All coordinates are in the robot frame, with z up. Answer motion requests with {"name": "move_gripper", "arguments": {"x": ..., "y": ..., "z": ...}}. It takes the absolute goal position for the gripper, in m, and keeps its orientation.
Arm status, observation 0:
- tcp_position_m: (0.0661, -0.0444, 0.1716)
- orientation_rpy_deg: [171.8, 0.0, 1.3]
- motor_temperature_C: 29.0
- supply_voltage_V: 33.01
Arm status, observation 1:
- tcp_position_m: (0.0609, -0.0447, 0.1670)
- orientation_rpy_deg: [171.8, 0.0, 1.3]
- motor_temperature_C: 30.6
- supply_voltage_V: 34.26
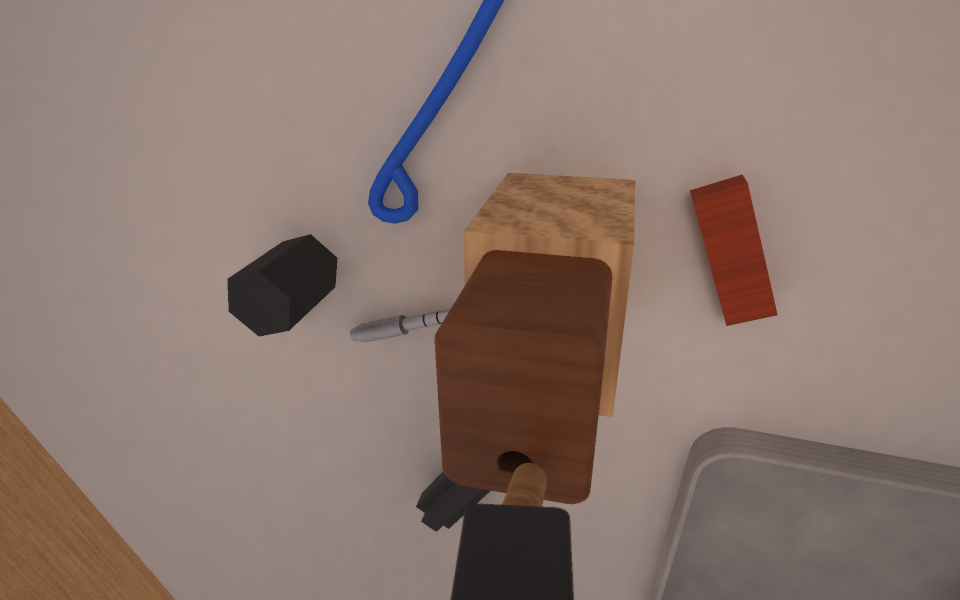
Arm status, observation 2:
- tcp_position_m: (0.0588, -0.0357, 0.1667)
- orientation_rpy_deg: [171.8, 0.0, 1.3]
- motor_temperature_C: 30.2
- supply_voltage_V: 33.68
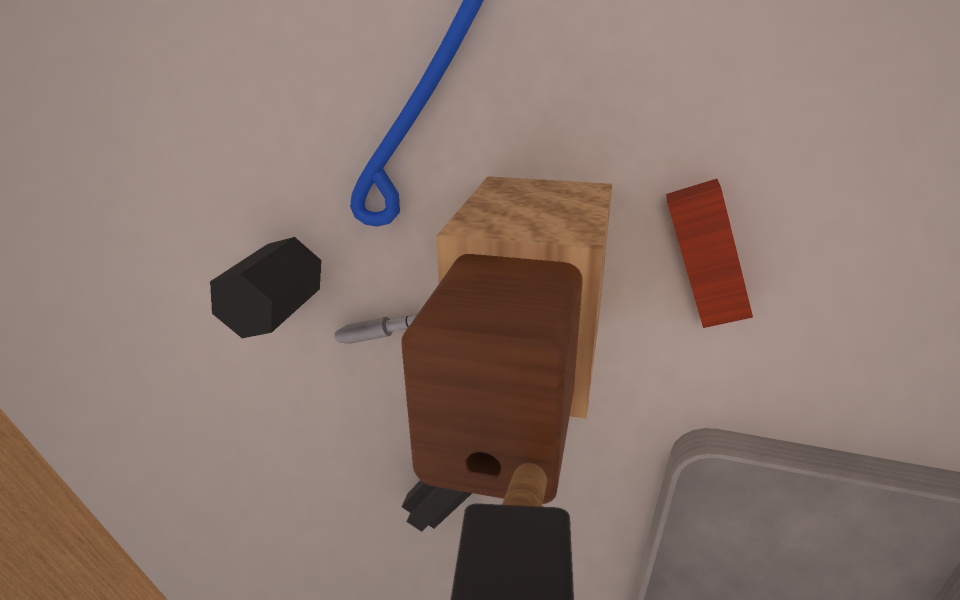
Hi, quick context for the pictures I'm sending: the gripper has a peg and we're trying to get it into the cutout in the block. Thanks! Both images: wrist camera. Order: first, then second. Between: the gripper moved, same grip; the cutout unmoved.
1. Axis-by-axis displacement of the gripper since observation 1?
(-0.0021, 0.0090, -0.0003)
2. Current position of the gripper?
(0.0588, -0.0357, 0.1667)
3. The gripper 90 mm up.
{"name": "move_gripper", "arguments": {"x": 0.0588, "y": -0.0357, "z": 0.2567}}
